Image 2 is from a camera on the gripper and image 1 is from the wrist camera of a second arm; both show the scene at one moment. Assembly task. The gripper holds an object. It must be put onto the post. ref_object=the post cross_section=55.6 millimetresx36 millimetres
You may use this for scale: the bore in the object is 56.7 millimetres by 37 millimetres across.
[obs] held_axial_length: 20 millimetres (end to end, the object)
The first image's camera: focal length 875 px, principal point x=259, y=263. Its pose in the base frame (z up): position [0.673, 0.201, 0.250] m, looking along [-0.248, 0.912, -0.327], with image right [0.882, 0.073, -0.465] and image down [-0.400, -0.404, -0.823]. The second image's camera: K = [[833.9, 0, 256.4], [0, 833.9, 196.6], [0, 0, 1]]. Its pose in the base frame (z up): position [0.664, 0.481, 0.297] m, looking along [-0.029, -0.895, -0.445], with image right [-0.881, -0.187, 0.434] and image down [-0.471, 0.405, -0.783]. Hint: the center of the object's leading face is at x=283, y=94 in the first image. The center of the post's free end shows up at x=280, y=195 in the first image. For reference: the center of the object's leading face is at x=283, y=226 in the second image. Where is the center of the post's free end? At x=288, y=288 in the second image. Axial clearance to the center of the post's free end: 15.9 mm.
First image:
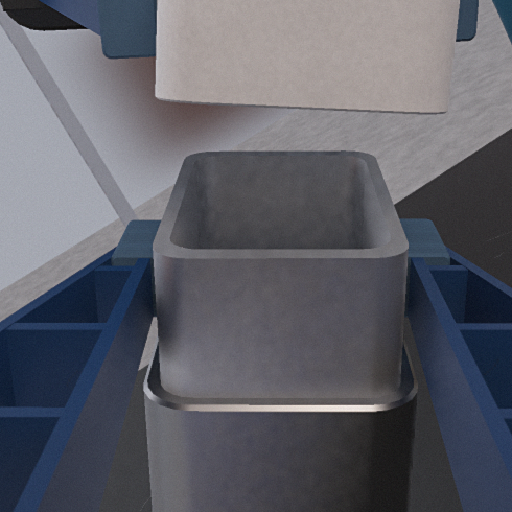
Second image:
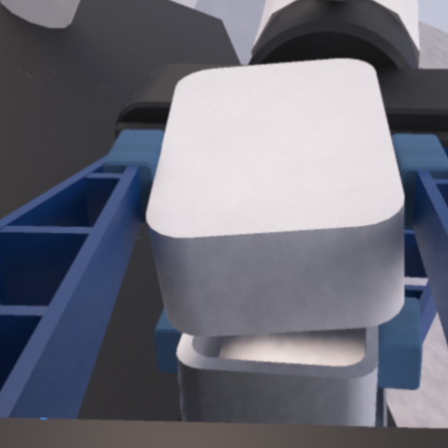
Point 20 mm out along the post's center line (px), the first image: x=279, y=72
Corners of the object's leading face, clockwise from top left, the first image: x=162, y=79, x=367, y=88, x=462, y=116, x=153, y=102
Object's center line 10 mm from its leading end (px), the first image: x=287, y=30
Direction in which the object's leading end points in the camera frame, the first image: [-0.05, 0.97, 0.25]
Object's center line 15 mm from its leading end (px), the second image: x=276, y=158
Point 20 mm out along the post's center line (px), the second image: x=288, y=199
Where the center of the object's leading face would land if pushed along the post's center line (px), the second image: x=283, y=297
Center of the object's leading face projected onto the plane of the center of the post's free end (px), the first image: x=283, y=188

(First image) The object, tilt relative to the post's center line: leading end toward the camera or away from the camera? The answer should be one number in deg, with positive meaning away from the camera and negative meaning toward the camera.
-7.9

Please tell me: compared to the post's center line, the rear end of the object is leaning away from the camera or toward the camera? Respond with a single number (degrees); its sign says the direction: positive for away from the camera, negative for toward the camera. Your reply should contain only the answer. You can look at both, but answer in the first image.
+7.9

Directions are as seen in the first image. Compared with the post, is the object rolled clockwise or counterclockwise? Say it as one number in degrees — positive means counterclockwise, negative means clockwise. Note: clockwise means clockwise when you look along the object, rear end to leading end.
+6.1

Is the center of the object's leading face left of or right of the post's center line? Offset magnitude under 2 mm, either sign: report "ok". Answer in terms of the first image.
ok

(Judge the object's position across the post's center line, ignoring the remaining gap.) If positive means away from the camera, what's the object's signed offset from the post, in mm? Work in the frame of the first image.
+3.4 mm

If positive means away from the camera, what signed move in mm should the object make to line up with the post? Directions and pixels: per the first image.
-3.4 mm

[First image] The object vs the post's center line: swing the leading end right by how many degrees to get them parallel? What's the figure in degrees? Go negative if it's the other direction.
+3.3

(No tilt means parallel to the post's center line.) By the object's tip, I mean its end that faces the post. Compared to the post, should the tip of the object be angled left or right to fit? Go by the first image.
Right.
